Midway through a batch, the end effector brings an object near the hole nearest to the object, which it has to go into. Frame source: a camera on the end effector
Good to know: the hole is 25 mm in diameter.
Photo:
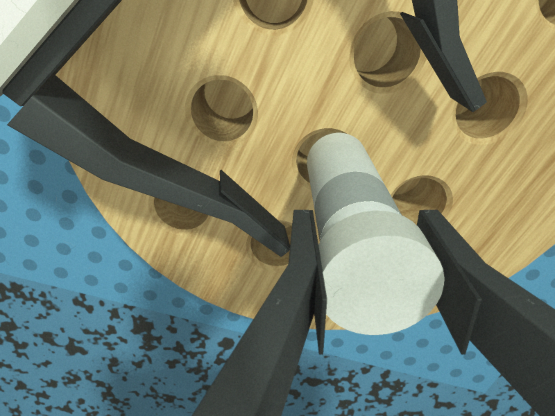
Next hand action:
Shift the object 4.1 mm to the left. Then slide it straight in.

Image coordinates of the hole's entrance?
[326, 161]

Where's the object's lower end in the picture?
[336, 160]

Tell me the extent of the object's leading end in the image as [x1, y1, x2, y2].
[310, 135, 363, 184]

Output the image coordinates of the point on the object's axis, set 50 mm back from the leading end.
[357, 221]

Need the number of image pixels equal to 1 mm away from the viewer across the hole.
2.2

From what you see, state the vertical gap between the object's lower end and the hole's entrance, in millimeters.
3.3 mm

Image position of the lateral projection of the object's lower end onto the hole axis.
[327, 164]

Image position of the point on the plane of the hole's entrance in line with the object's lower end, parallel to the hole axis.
[335, 157]
